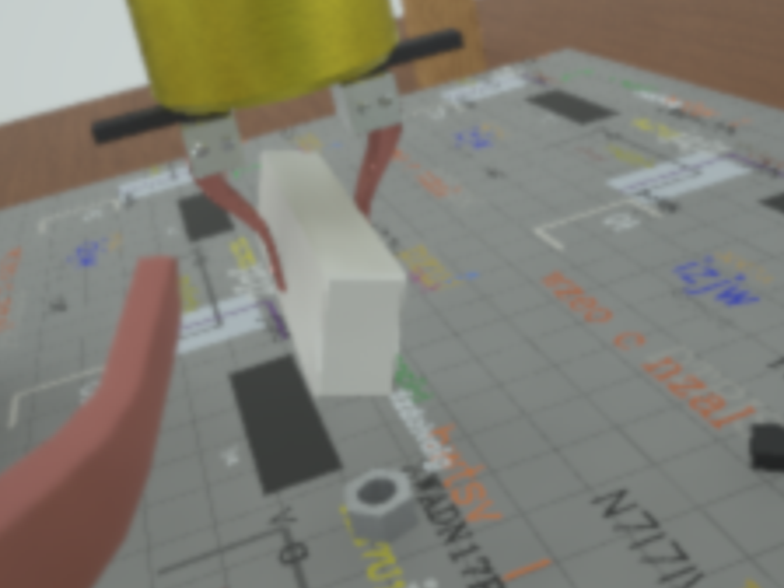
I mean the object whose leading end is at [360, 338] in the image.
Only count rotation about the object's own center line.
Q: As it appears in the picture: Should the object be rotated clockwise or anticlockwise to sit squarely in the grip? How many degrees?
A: anticlockwise, 18°

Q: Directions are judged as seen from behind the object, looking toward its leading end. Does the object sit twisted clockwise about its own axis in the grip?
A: no

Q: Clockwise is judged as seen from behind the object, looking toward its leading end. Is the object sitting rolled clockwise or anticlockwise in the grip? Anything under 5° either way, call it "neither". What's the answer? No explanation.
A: anticlockwise
